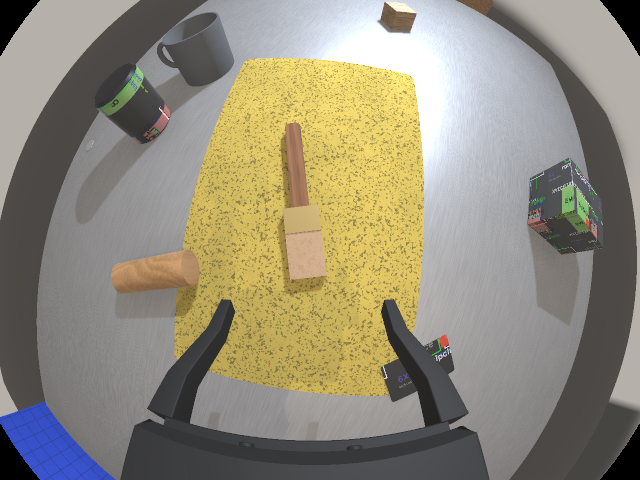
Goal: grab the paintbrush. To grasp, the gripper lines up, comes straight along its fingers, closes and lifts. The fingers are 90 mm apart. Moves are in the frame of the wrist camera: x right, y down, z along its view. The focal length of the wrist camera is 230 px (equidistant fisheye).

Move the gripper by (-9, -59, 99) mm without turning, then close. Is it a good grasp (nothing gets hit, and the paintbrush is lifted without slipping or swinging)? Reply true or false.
true

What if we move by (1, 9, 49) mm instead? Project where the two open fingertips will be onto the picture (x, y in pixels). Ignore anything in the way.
(256, 300) and (367, 299)

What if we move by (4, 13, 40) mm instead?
(257, 308) and (373, 308)
